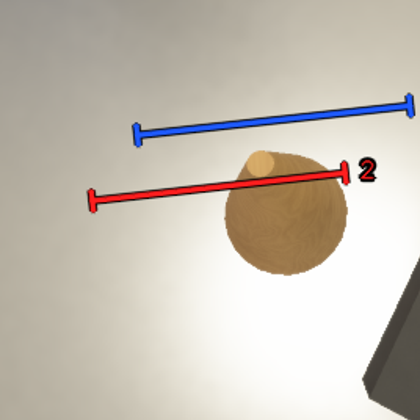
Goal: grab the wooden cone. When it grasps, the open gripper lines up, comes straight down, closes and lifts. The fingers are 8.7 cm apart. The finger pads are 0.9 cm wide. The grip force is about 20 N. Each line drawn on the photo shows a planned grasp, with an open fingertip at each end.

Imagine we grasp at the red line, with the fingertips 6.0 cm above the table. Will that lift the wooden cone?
Yes
